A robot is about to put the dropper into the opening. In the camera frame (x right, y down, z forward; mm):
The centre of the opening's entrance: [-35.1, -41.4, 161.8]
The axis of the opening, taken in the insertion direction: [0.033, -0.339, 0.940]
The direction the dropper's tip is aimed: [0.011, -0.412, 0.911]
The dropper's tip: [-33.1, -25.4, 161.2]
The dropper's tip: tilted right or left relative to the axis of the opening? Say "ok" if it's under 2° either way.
ok
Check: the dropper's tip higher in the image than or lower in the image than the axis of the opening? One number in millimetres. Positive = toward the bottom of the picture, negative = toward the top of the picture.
+14.9
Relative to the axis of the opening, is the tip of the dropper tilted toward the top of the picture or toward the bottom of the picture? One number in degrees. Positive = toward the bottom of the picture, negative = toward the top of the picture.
-5
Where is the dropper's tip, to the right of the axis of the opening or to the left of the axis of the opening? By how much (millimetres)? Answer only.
2.2 mm right
